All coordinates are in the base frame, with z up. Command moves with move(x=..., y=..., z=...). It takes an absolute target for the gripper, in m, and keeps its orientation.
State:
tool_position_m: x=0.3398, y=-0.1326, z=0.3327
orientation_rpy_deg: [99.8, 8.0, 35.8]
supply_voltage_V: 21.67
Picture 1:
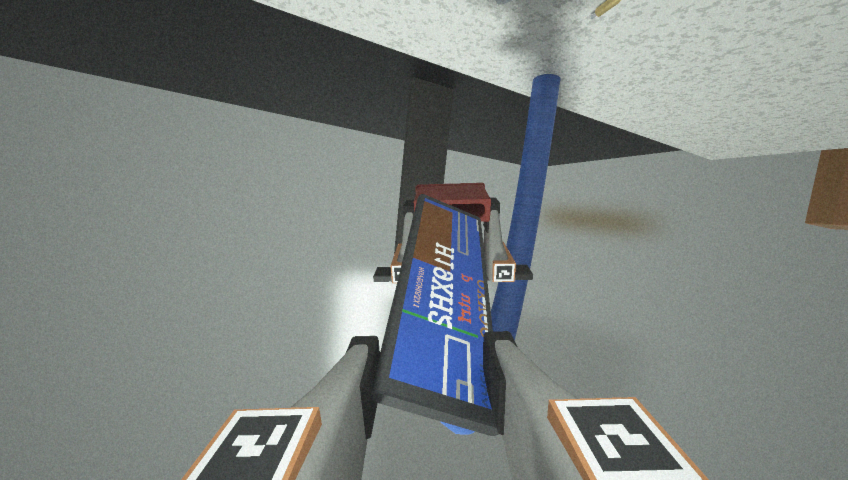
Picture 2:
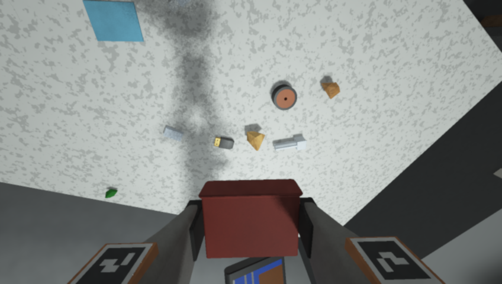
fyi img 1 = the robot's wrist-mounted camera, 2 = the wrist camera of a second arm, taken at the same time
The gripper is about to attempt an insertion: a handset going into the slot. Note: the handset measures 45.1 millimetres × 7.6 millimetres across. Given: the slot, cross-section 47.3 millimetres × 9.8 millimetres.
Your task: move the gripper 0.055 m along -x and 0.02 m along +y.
move(x=0.2848, y=-0.1126, z=0.3327)
